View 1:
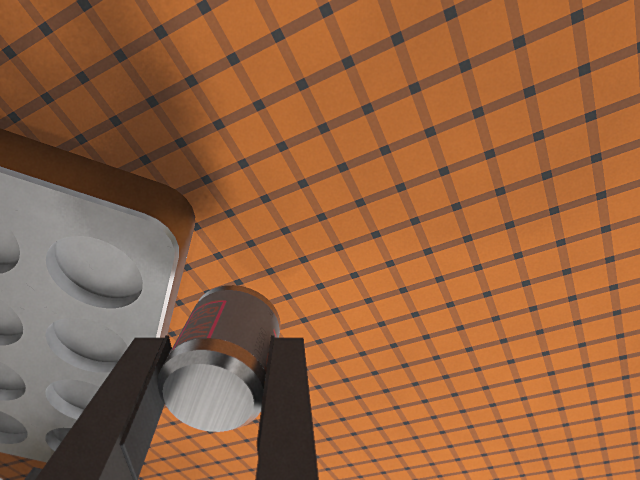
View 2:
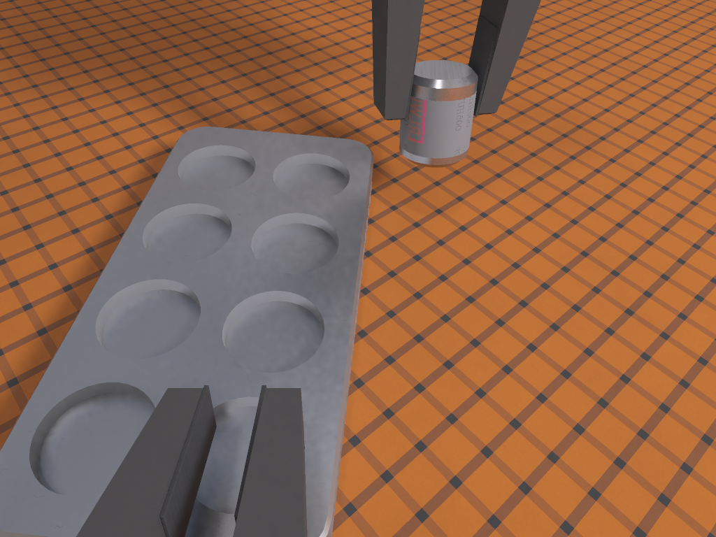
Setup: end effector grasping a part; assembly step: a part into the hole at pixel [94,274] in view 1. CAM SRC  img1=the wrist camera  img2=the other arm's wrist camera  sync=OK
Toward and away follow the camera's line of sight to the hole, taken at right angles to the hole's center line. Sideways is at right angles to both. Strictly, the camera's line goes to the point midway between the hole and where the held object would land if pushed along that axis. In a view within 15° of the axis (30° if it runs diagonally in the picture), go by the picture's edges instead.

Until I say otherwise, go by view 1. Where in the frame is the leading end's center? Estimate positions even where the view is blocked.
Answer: (238, 318)
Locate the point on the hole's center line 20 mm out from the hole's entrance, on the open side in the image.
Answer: (57, 326)
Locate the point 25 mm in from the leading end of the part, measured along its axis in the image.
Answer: (214, 383)
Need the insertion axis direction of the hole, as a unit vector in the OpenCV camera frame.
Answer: [0.05, -0.59, 0.81]
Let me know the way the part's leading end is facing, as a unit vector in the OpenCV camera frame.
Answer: [0.06, -0.44, 0.89]
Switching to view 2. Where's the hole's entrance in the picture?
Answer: (311, 175)
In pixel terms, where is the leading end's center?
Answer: (433, 154)
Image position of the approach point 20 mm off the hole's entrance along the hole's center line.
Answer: (310, 126)
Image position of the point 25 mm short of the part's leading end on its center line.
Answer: (439, 83)
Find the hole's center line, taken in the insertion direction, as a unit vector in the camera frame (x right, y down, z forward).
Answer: [-0.04, 0.68, 0.73]
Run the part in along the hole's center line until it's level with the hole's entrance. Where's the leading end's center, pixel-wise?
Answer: (429, 172)
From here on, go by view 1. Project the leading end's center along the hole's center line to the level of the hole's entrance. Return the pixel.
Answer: (244, 298)
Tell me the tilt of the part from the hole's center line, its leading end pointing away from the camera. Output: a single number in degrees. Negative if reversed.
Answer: 8
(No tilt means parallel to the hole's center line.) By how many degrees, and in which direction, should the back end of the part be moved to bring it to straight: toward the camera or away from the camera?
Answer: 8°, away from the camera
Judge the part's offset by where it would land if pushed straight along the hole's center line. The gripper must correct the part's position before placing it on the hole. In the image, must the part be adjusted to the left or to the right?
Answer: To the left
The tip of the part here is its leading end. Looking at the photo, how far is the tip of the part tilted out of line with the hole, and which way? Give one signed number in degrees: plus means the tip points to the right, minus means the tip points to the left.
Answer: 5°
